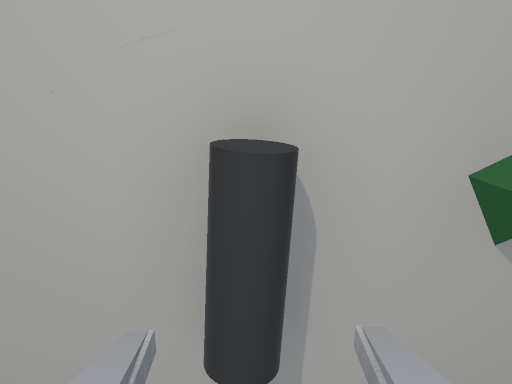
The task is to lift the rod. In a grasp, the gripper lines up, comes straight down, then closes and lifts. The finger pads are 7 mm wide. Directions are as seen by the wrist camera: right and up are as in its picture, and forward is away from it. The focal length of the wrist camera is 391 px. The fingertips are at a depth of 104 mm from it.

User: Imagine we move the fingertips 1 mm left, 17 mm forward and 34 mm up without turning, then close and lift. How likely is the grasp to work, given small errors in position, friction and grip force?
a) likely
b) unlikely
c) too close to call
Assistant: b

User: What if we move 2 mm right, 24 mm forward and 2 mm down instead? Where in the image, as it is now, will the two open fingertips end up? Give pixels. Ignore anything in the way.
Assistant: (180, 318) and (341, 314)

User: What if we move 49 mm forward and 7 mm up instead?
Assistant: (188, 273) and (322, 271)

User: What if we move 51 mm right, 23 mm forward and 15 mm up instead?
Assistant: (329, 266) and (491, 263)
